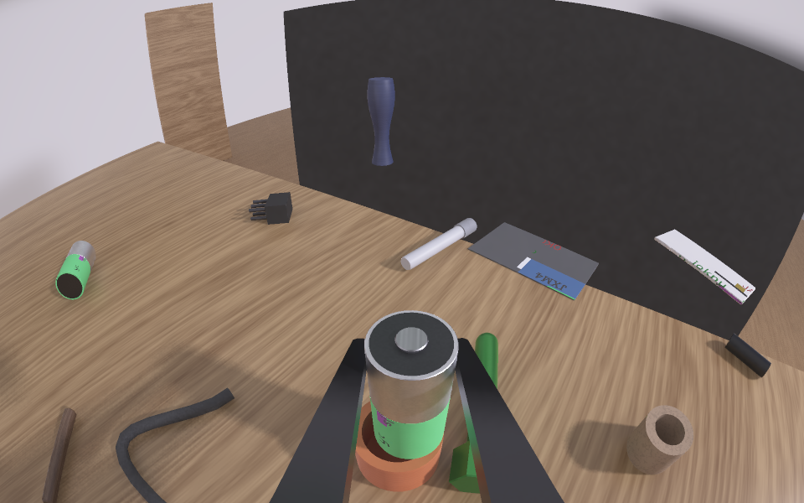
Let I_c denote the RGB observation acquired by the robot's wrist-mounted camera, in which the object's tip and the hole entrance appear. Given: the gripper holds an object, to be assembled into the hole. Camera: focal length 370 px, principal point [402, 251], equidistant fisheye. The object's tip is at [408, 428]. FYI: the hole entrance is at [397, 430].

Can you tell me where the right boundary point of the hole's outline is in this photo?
[433, 430]

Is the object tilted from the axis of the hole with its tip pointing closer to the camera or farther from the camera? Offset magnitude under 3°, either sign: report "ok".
ok

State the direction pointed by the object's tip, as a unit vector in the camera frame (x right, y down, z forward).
[0.00, 0.83, 0.56]

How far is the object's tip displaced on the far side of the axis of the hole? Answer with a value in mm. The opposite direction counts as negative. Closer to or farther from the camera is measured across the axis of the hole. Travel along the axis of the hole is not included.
0.7

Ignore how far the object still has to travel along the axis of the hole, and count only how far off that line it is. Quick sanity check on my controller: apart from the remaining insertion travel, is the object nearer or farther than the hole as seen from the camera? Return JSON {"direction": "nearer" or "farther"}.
{"direction": "farther"}

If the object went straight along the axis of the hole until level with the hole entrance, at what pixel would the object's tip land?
[408, 428]

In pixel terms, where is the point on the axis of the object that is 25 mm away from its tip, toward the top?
[410, 392]
